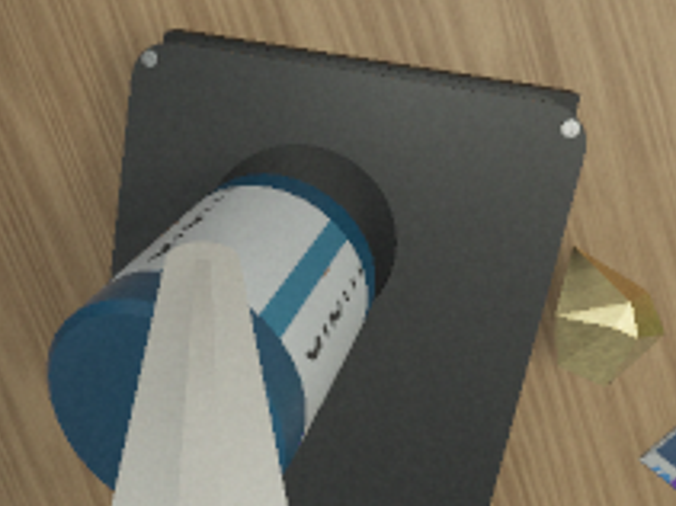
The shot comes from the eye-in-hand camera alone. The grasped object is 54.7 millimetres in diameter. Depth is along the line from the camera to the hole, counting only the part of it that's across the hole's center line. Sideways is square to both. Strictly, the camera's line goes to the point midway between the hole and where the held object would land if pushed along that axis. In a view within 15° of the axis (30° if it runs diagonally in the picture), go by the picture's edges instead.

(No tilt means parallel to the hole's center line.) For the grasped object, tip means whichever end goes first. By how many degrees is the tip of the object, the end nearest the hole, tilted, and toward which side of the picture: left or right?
5° to the right
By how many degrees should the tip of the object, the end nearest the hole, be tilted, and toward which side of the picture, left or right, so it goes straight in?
5° to the left
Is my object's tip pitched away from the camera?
No.
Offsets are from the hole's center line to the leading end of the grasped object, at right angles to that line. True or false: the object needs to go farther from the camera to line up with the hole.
False
